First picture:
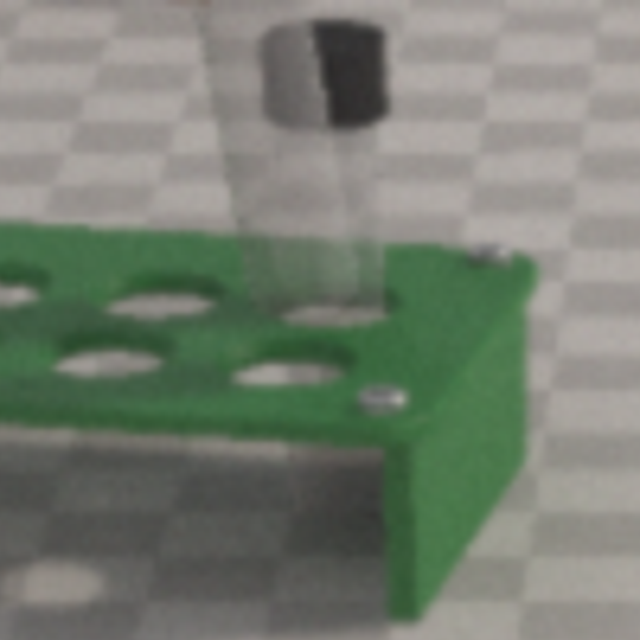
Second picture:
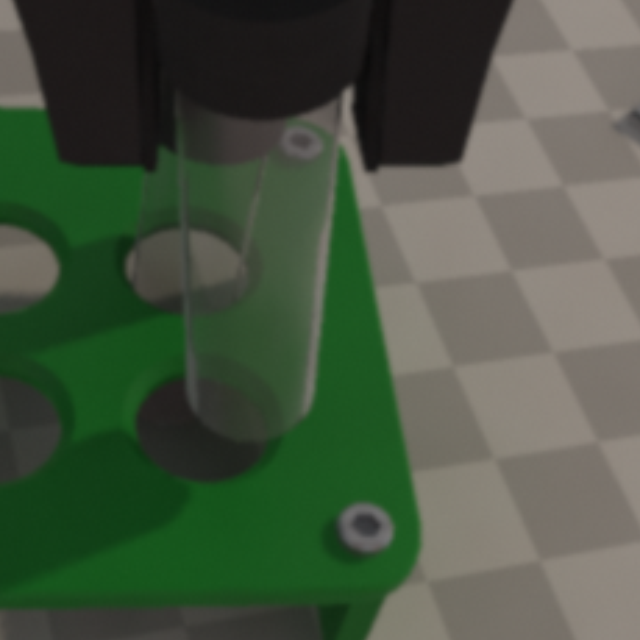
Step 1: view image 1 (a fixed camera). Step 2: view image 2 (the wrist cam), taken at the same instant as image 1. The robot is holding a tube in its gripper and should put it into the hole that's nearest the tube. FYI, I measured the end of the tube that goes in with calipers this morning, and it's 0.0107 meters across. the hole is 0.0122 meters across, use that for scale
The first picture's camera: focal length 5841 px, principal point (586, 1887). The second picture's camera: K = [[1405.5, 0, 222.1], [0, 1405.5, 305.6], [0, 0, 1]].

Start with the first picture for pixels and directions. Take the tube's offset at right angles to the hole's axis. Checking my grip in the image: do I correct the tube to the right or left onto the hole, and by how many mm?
Left, 2 mm
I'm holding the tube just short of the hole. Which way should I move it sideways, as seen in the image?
Left.
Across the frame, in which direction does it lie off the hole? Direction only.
right
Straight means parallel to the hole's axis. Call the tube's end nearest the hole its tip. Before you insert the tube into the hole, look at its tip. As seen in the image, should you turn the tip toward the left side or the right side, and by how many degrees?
The left side, 9 degrees
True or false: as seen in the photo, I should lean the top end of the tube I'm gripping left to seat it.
False
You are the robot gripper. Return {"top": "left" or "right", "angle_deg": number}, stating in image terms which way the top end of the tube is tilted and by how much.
{"top": "left", "angle_deg": 9}
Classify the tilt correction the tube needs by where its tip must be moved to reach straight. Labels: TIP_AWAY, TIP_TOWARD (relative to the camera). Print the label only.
TIP_TOWARD
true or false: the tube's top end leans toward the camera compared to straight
true
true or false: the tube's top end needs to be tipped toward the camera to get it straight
false
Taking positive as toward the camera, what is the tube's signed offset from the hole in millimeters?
+3 mm
